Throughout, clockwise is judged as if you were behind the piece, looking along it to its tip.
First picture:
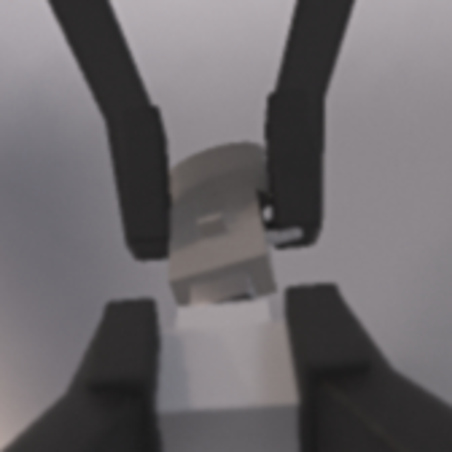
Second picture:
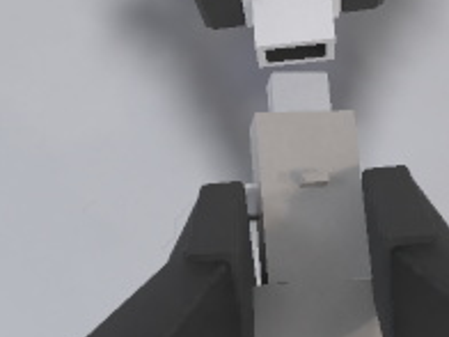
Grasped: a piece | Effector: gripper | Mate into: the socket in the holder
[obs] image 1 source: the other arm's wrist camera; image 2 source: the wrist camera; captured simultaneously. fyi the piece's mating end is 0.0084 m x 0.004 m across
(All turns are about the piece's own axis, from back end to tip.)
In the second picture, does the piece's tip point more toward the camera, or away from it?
Away

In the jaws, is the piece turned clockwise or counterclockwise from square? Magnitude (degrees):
Clockwise, 13 degrees

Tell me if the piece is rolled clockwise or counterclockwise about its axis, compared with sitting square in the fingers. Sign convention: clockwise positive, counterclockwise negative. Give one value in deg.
13
